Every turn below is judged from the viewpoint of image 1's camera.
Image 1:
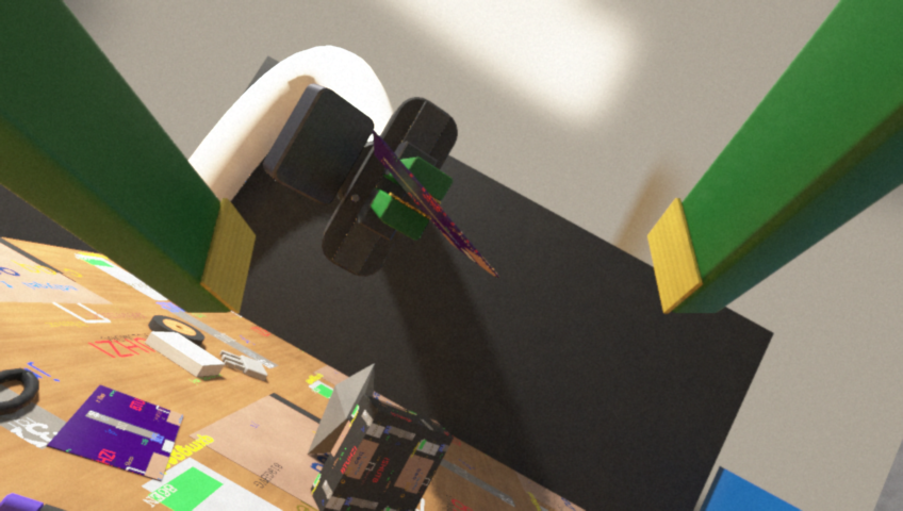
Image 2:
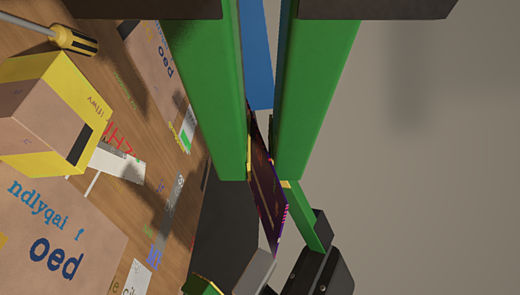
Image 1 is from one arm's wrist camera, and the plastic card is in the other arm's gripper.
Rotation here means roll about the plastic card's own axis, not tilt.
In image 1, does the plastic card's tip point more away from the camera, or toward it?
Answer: Toward

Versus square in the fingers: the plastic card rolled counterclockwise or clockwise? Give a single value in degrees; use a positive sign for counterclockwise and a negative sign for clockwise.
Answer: -18
